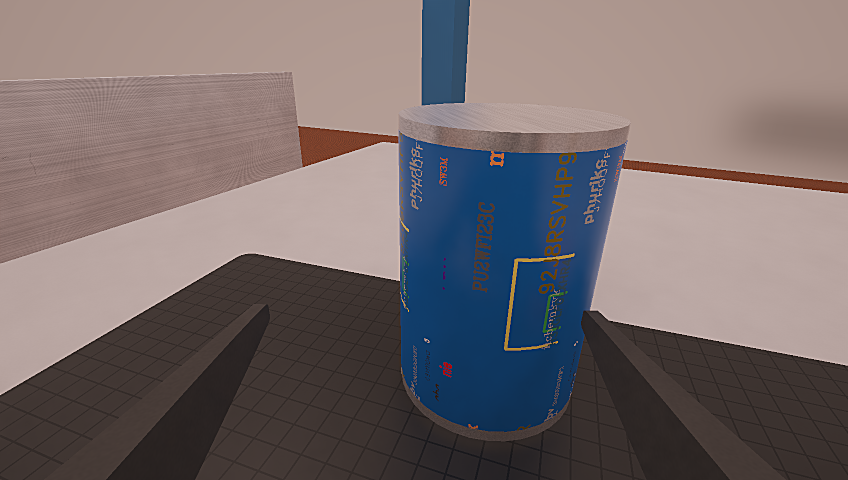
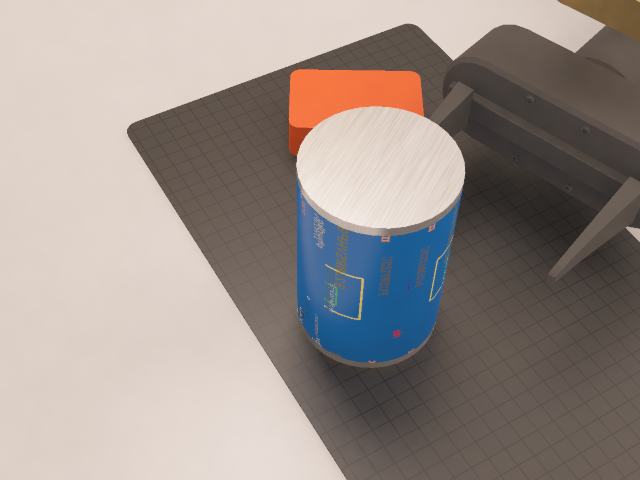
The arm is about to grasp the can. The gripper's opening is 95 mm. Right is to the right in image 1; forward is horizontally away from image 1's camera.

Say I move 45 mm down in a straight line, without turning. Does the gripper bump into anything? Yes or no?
Yes
